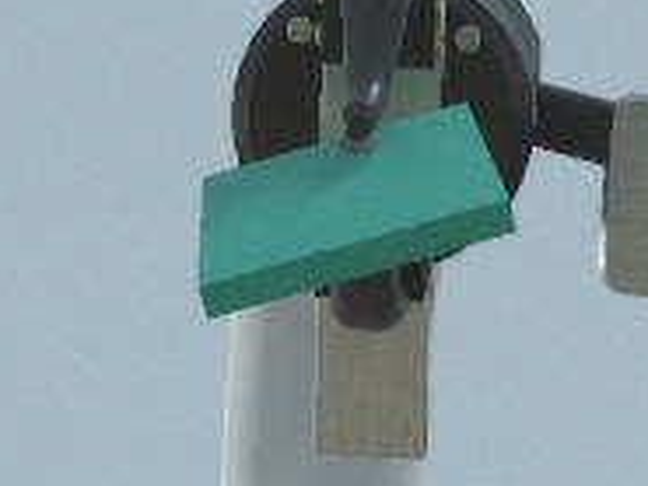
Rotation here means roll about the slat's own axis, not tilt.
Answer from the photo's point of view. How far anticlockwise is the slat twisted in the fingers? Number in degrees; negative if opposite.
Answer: 18

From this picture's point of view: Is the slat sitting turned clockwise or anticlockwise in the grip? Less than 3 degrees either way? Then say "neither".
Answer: Anticlockwise
